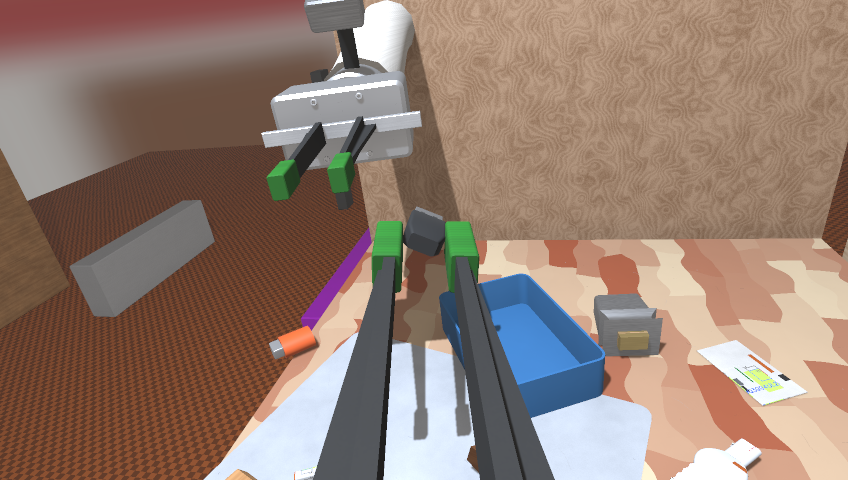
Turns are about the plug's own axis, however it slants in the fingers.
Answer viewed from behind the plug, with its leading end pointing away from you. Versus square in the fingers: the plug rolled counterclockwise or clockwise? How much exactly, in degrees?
21 degrees clockwise
